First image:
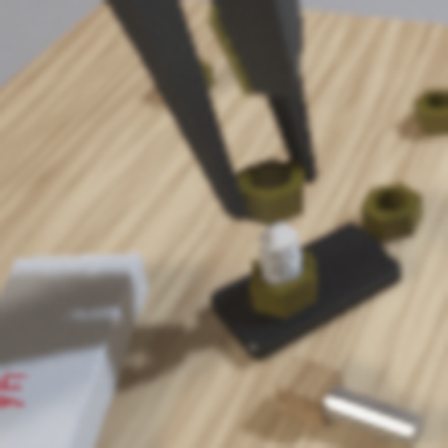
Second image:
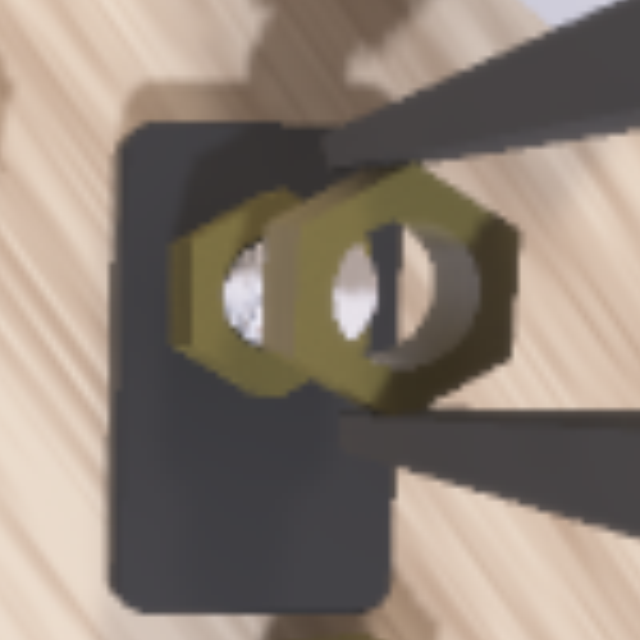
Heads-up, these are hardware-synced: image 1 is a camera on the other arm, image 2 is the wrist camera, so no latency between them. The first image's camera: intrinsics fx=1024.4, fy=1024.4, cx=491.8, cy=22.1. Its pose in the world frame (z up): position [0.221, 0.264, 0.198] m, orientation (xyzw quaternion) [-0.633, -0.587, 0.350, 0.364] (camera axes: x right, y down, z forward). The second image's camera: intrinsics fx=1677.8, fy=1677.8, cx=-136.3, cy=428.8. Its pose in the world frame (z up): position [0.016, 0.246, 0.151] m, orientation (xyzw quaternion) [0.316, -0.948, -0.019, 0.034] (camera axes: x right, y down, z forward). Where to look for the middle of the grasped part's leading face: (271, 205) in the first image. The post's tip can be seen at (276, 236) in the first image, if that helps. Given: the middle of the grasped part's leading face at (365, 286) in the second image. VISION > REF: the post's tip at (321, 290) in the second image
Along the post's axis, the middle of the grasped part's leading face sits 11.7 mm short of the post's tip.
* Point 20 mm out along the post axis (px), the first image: (268, 184)
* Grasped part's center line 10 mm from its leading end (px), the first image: (270, 178)
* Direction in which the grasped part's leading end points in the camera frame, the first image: [-0.05, 0.90, 0.44]
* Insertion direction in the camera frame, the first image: [0.01, 0.87, 0.49]
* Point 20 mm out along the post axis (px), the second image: (396, 284)
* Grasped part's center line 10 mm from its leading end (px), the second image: (406, 293)
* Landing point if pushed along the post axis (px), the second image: (323, 289)
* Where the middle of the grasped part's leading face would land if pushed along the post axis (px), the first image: (276, 236)
